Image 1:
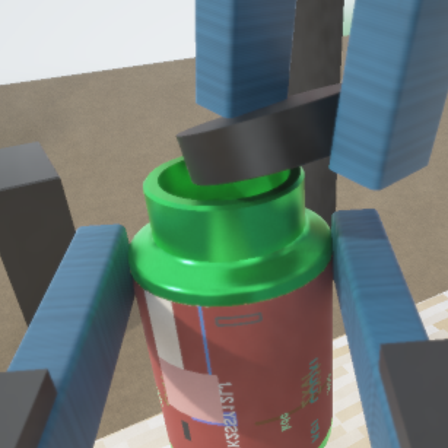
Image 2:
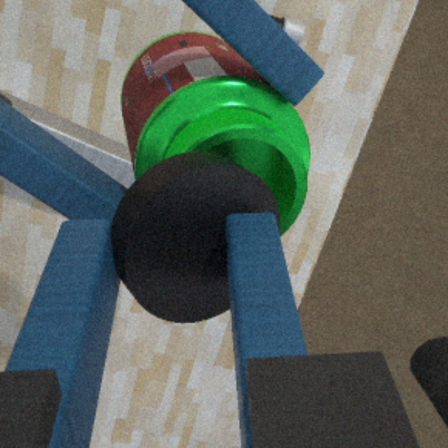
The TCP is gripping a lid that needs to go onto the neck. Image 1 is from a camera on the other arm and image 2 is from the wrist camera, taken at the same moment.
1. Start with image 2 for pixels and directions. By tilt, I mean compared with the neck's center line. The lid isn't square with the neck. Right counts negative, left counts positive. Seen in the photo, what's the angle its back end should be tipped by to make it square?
17°
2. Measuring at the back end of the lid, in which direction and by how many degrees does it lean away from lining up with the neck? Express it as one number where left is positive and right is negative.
-17°
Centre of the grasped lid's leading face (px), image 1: (283, 154)
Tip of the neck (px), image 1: (224, 173)
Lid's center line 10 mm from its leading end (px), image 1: (271, 113)
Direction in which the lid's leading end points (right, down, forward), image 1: [0.27, 0.90, 0.35]
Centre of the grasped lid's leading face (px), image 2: (188, 230)
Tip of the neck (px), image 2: (239, 195)
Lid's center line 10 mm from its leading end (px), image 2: (205, 245)
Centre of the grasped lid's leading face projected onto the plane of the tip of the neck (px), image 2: (184, 219)
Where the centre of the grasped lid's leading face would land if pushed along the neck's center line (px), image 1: (284, 181)
